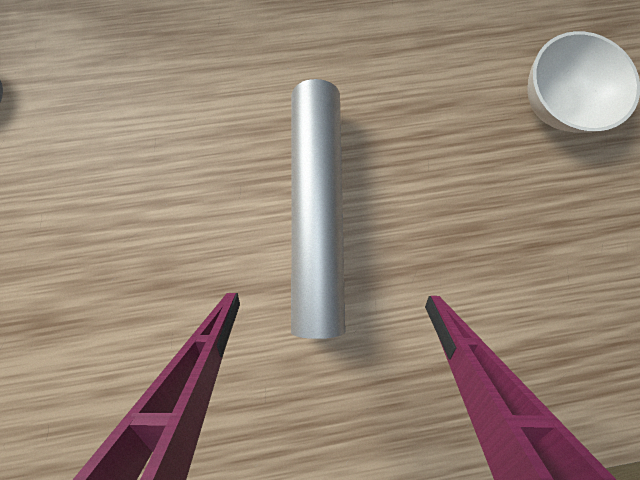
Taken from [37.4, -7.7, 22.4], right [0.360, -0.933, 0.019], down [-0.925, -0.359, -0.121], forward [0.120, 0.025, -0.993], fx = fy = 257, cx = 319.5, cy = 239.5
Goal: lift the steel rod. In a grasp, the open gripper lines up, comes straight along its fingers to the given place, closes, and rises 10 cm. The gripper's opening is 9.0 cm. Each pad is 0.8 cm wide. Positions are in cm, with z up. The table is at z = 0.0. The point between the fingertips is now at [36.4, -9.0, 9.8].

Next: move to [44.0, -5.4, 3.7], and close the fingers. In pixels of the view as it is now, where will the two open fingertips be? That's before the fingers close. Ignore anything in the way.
[258, 177] and [377, 180]

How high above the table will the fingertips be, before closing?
3.7 cm

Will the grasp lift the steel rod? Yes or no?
No
